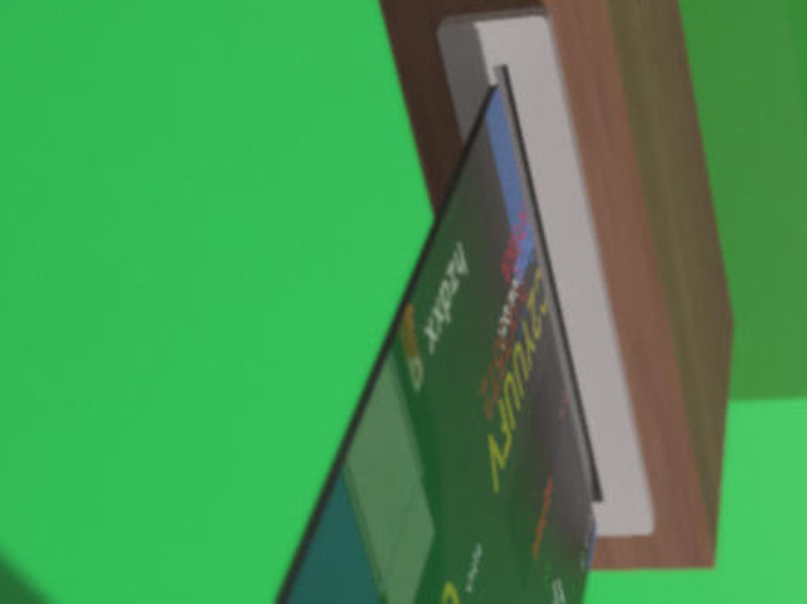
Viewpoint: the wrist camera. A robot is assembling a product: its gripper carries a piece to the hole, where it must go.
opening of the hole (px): (552, 297)
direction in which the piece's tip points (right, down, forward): [0.17, -0.39, 0.91]
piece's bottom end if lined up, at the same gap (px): (546, 318)
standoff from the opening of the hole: 3.6 mm
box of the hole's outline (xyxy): [494, 72, 603, 496]
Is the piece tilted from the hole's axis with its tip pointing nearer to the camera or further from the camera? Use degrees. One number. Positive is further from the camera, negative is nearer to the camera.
1
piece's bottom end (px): (546, 318)
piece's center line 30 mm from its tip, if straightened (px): (489, 538)
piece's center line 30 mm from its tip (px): (489, 535)
